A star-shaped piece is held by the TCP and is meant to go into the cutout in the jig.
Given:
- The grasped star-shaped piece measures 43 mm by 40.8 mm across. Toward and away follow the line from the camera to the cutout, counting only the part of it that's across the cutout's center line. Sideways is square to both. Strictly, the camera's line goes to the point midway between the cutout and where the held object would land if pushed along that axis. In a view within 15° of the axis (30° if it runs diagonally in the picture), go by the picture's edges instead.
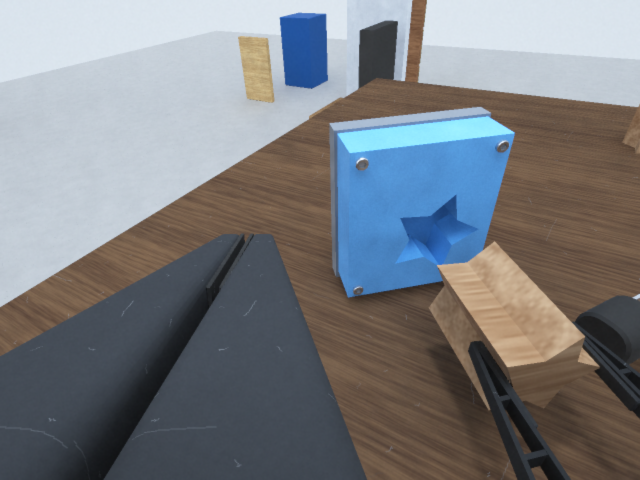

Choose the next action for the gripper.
It's lined up and straight, so guide it straight in.
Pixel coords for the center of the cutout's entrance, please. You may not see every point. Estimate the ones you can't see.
x=434, y=236
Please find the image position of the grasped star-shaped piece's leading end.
x=469, y=280
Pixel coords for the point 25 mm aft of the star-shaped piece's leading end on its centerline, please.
x=500, y=321
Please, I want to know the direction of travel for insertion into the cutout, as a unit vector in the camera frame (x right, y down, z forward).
[-0.20, -0.58, 0.79]
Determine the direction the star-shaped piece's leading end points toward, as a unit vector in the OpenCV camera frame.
[-0.20, -0.58, 0.79]
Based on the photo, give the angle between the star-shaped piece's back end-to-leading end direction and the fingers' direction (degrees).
0
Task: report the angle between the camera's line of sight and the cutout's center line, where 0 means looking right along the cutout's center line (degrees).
45
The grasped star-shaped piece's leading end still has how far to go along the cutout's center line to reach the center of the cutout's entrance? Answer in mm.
36.9 mm
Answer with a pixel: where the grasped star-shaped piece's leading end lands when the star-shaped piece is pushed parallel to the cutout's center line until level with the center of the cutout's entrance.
x=434, y=234
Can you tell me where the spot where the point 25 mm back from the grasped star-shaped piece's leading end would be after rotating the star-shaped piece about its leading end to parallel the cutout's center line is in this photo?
x=500, y=321
